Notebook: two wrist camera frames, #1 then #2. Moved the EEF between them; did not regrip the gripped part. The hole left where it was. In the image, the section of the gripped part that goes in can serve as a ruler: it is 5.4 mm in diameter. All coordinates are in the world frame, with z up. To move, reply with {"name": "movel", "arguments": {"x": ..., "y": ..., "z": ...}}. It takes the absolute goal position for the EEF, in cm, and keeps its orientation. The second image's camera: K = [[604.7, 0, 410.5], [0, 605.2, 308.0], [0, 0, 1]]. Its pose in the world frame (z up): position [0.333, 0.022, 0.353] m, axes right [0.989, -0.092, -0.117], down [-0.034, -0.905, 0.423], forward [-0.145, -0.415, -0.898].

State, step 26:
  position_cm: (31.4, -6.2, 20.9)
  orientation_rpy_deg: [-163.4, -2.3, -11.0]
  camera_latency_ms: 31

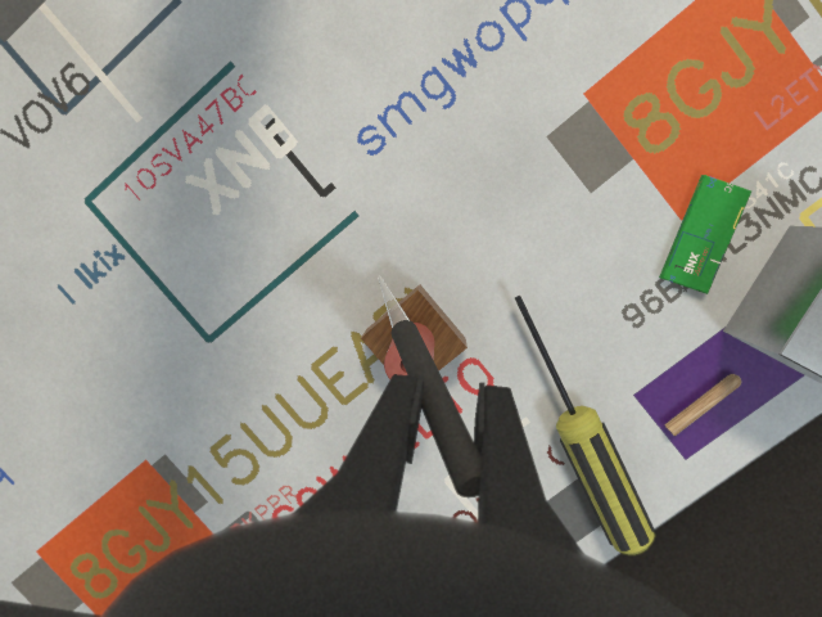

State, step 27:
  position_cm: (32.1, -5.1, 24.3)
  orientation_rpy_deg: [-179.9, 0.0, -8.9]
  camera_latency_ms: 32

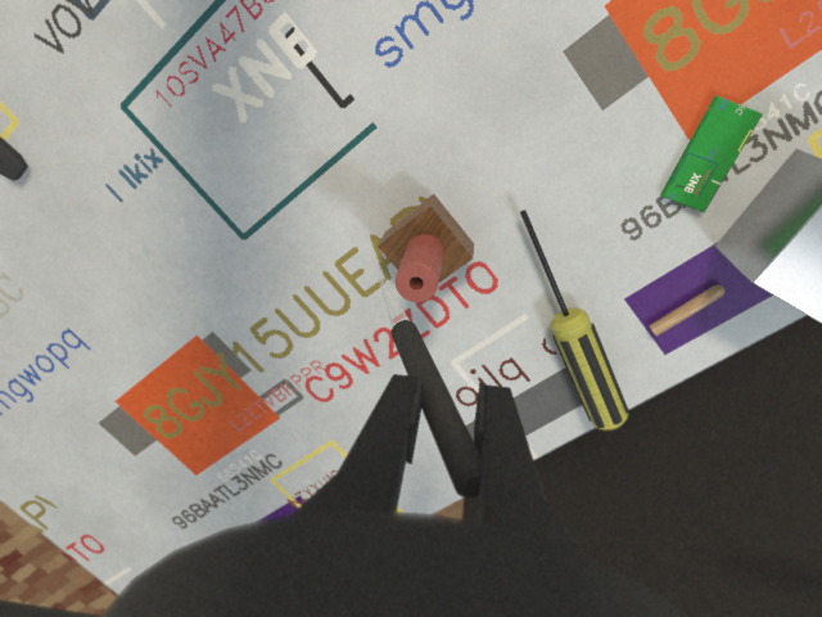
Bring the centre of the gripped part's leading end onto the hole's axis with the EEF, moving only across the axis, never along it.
{"name": "movel", "arguments": {"x": 32.2, "y": -8.3, "z": 24.3}}
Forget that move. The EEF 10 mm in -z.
{"name": "movel", "arguments": {"x": 32.1, "y": -5.1, "z": 23.3}}
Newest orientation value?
[-179.9, 0.0, -8.9]
